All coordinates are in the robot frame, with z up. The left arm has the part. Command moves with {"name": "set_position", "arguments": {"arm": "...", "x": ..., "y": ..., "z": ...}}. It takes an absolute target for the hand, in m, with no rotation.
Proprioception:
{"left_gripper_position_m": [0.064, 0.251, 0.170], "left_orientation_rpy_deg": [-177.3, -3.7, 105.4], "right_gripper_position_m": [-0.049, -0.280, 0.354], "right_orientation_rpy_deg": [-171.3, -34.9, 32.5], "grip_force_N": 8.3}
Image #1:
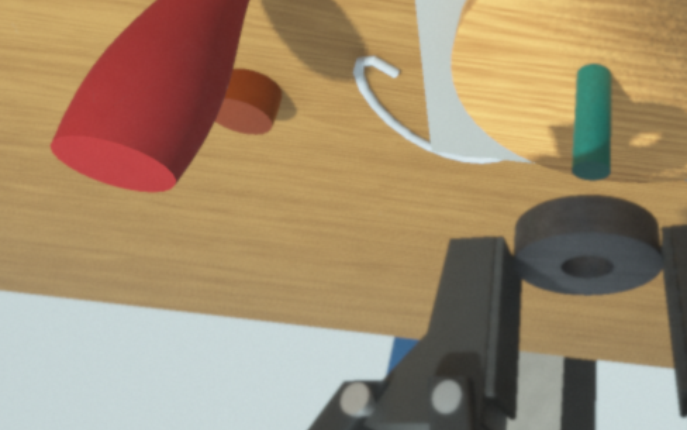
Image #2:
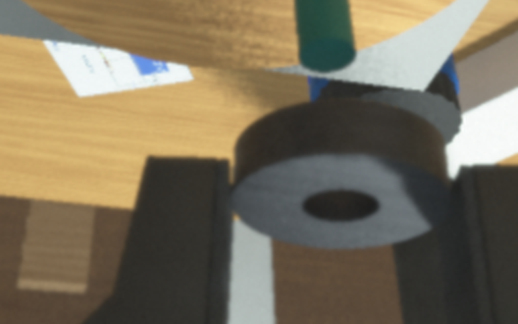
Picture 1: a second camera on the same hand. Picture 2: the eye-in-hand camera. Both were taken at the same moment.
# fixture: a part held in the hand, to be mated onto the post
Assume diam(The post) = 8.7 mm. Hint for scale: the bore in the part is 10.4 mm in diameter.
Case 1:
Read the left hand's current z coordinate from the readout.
0.170
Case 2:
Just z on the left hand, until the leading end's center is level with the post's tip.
{"name": "set_position", "arguments": {"arm": "left", "x": 0.064, "y": 0.251, "z": 0.155}}
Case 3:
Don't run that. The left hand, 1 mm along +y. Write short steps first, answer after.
Now at [0.064, 0.251, 0.170]
Move by [0.000, 0.001, 0.000]
x: 0.064 + 0.000 = 0.064
y: 0.251 + 0.001 = 0.252
z: 0.170 + 0.000 = 0.170
Final answer: {"name": "set_position", "arguments": {"arm": "left", "x": 0.064, "y": 0.252, "z": 0.170}}
